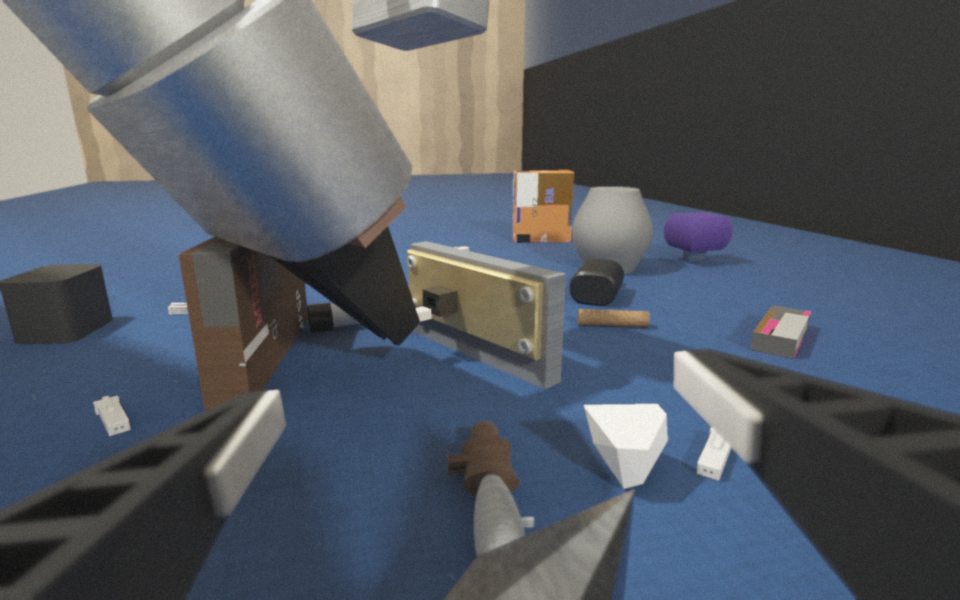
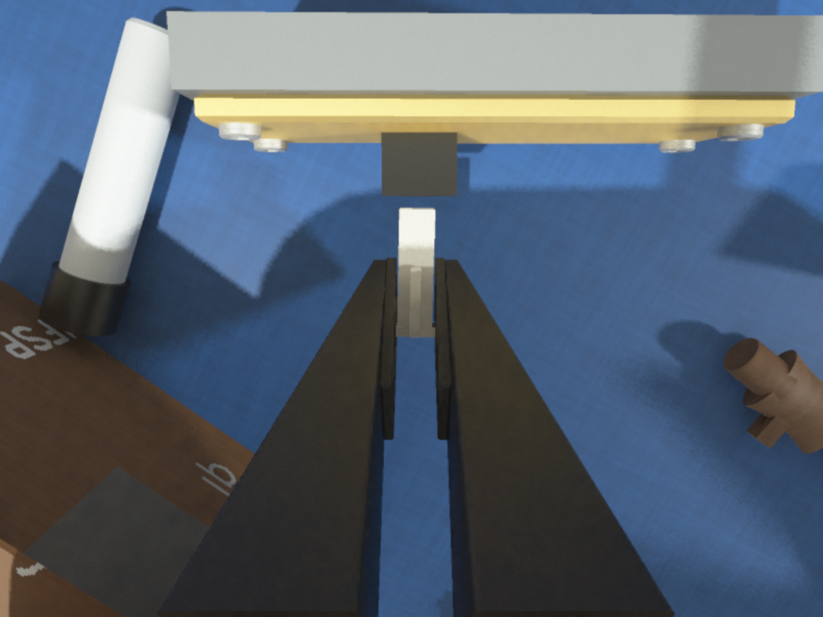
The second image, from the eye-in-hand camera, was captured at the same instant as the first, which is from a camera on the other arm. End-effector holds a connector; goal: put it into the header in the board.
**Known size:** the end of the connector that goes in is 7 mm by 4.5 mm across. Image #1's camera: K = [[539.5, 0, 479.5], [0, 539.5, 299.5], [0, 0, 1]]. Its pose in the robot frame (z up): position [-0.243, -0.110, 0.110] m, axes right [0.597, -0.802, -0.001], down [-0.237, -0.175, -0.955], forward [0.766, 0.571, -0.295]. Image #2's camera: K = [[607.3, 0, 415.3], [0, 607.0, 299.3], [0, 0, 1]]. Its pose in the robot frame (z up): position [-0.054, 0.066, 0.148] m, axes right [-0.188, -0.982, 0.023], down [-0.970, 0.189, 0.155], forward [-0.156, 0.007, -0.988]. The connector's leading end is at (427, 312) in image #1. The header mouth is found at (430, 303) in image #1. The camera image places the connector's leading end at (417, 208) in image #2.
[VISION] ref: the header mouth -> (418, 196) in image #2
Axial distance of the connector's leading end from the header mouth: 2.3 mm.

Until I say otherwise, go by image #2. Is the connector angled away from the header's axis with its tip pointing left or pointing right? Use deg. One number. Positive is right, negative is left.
1
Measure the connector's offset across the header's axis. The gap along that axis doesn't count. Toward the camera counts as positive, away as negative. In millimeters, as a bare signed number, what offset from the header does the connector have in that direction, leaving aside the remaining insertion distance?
-4.4
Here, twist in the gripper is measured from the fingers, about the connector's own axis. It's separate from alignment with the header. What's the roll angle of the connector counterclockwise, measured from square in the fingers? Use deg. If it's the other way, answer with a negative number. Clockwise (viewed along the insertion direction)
0
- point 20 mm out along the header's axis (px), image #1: (397, 311)
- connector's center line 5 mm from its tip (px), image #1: (419, 314)
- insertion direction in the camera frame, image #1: [0.74, -0.20, 0.65]
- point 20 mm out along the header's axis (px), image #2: (418, 298)
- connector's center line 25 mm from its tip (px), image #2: (414, 330)
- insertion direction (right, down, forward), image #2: [0.00, -0.99, -0.15]
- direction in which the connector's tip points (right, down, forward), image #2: [0.02, -0.99, -0.15]
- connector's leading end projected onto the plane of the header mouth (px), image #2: (417, 196)
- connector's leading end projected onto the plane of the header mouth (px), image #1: (431, 311)
